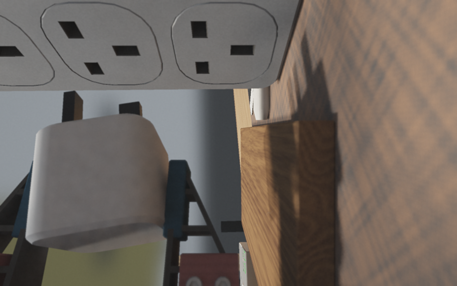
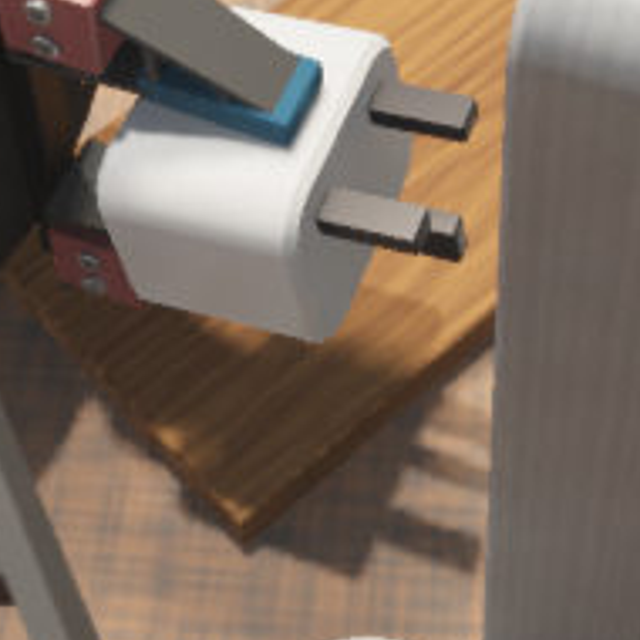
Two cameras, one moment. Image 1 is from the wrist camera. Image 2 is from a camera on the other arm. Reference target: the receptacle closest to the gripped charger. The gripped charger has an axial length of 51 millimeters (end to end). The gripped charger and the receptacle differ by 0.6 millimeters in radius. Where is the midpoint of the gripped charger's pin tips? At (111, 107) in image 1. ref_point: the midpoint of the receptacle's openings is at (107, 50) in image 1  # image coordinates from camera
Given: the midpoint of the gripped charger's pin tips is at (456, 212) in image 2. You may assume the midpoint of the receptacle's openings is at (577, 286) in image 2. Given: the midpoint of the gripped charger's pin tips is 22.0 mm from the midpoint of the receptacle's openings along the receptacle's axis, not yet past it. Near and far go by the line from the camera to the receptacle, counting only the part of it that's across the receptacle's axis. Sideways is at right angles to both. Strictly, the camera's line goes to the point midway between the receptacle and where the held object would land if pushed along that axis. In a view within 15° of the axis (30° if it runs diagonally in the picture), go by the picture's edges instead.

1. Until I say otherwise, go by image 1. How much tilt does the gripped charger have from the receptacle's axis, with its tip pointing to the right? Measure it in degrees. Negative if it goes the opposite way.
-7
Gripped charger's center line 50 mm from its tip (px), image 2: (174, 149)
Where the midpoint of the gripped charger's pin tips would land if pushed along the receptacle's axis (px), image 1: (118, 63)
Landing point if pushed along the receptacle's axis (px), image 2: (591, 252)
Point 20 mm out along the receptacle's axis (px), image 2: (452, 248)

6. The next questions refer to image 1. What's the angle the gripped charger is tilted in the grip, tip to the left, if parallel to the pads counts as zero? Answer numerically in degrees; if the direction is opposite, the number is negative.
10

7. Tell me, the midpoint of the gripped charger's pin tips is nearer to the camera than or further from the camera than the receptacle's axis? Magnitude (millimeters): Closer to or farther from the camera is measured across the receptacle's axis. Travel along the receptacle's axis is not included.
Further, 6.1 mm

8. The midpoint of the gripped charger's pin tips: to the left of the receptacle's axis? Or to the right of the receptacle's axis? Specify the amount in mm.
Right, 4.7 mm
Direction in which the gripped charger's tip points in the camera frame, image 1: [-0.17, -0.90, 0.41]
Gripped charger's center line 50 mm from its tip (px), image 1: (113, 236)
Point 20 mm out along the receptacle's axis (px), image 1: (100, 92)

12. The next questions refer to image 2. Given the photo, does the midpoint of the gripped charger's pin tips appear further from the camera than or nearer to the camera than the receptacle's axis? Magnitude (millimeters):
Further, 5.4 mm

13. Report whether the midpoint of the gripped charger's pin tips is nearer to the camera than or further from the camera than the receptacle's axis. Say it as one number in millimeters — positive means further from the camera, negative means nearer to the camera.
5.4

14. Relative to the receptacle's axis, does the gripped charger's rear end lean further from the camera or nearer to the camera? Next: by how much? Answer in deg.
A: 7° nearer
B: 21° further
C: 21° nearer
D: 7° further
D
